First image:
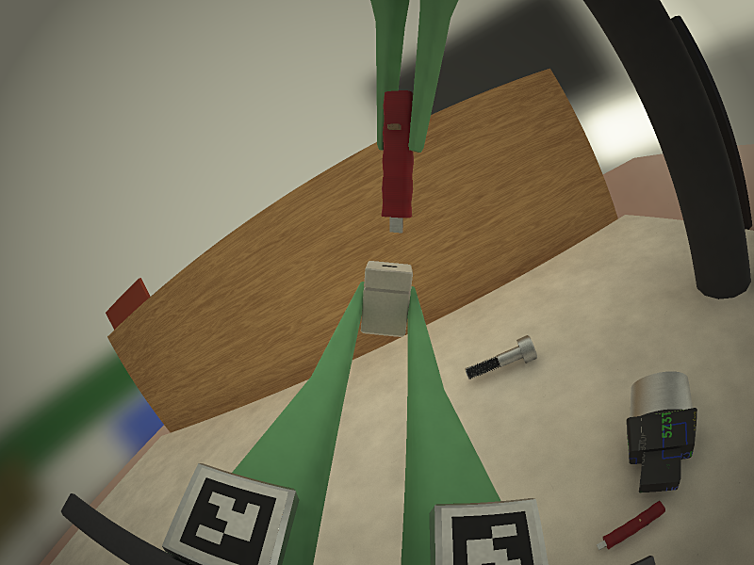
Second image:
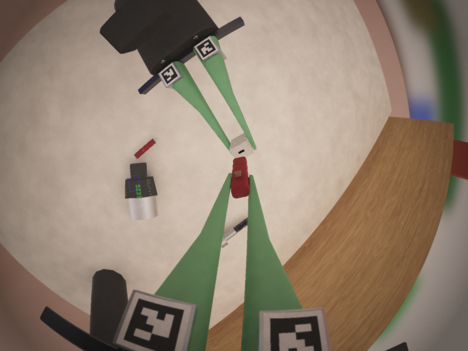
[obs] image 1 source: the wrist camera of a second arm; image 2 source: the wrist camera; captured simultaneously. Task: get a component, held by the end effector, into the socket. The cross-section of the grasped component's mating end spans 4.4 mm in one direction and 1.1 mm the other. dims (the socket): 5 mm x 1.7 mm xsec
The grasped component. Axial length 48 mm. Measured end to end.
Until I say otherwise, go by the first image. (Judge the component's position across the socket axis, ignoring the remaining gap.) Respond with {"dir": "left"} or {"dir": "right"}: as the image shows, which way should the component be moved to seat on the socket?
{"dir": "left"}

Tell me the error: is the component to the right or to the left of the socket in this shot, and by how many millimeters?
To the right, 1 millimeter

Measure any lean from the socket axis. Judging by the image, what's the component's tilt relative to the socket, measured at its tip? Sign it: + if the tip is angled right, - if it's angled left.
4°

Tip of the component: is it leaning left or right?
Right.

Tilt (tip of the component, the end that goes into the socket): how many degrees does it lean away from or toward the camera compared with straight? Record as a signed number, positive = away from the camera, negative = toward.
3°
